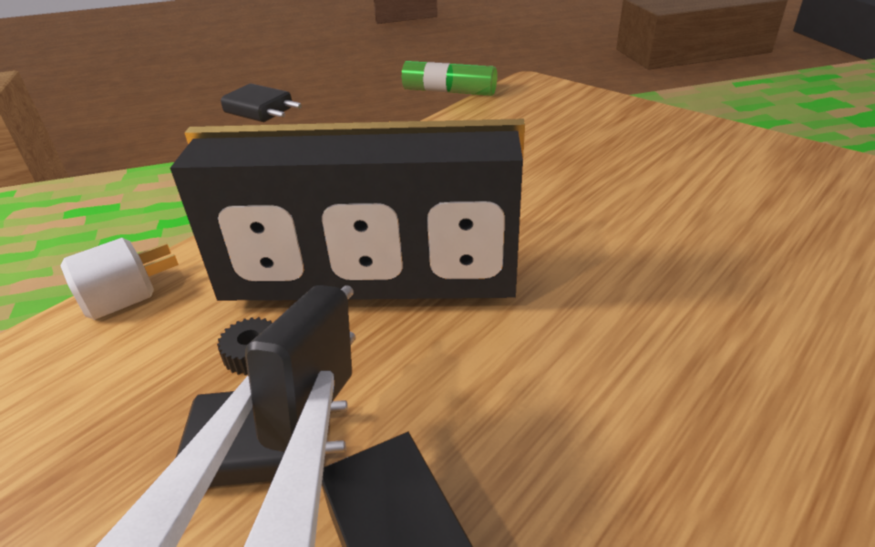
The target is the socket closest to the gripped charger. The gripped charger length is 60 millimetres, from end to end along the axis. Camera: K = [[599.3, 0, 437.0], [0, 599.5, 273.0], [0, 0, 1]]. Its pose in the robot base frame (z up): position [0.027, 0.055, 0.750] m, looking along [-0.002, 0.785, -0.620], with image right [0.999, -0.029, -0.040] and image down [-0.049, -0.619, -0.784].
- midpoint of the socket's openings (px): x=363, y=244
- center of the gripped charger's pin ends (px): x=349, y=313
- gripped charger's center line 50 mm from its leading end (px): x=286, y=384
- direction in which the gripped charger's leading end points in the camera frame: [0.25, -0.37, 0.90]
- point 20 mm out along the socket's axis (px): x=357, y=272
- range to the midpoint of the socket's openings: 26.6 cm
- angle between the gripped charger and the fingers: 12°
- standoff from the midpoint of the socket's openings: 46.9 mm
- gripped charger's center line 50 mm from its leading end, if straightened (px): x=326, y=421
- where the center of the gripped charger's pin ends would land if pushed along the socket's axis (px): x=365, y=241

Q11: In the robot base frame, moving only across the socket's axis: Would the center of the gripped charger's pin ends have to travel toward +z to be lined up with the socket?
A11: no

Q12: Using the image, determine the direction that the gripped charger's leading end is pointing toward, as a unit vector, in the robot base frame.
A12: [0.27, 0.92, -0.28]

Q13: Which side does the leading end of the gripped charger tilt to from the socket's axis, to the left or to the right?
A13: right

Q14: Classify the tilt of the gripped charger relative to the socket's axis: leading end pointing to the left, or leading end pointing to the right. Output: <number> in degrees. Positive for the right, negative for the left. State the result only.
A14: 16

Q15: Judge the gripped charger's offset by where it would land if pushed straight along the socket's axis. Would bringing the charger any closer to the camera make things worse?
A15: Yes

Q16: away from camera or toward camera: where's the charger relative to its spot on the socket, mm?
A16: toward camera, 1.6 mm

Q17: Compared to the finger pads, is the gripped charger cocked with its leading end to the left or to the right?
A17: right

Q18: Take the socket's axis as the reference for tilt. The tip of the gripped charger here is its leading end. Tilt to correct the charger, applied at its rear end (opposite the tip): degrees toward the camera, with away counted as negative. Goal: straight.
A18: -12°

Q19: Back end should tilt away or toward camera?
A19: away
